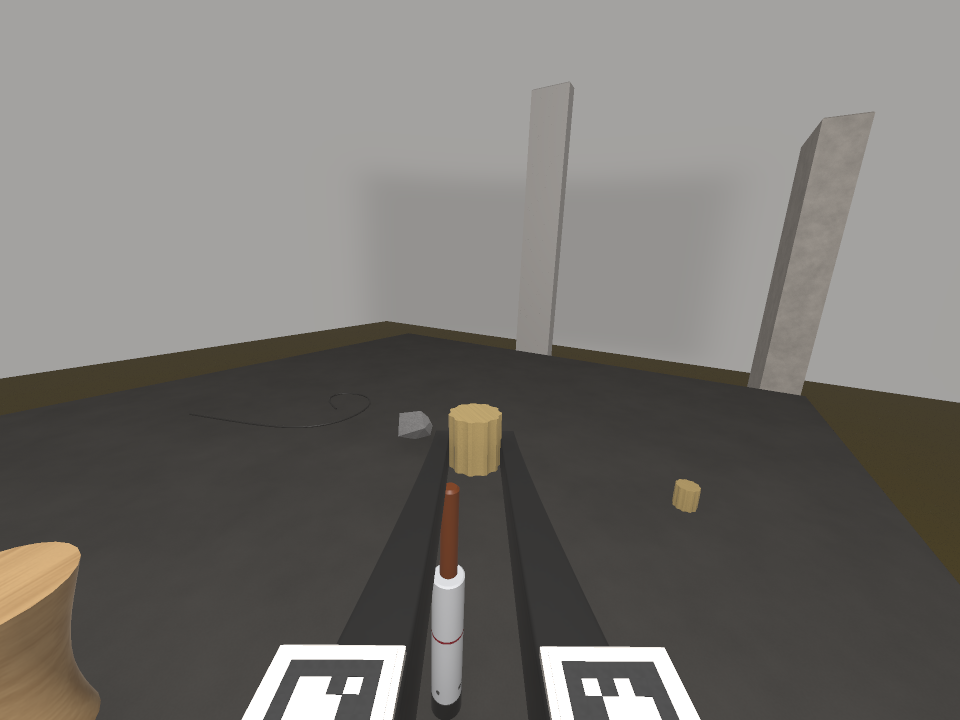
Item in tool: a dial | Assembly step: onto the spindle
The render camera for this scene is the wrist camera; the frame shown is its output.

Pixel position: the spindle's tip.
(450, 486)
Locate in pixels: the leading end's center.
(474, 462)
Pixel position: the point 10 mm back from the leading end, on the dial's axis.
(475, 435)
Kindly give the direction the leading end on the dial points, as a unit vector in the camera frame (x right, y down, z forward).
[-0.01, 0.97, 0.23]
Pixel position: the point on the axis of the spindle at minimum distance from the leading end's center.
(450, 459)
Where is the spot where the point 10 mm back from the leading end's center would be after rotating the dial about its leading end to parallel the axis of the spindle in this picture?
(475, 435)
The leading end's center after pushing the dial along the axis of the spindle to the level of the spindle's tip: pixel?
(473, 489)
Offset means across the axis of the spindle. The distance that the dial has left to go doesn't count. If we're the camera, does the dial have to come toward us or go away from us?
away from us
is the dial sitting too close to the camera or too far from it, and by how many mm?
too close to the camera, 1.6 mm
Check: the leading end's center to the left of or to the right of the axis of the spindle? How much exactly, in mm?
8.3 mm right
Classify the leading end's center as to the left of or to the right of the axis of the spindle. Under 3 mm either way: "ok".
Right
